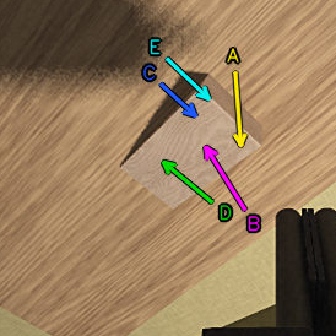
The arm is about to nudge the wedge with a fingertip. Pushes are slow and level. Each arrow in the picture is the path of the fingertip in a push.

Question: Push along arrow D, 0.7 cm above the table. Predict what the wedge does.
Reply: It slides, and turns clockwise by about 35° (seen from above).
